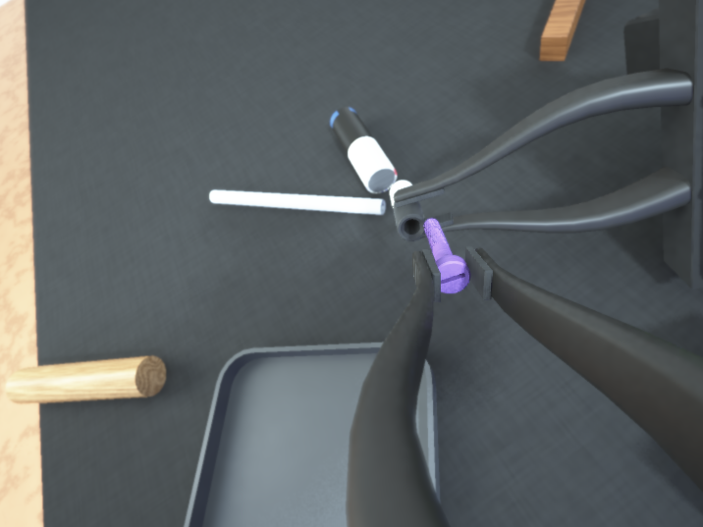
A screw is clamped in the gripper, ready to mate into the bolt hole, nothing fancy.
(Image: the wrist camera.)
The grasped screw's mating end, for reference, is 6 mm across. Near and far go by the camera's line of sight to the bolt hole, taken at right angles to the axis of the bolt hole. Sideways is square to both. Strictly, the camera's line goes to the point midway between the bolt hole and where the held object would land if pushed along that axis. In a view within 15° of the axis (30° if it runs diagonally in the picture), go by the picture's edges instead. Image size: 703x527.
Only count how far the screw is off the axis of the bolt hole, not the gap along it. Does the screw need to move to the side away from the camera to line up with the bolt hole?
Yes
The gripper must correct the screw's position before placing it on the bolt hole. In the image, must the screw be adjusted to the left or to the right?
To the left
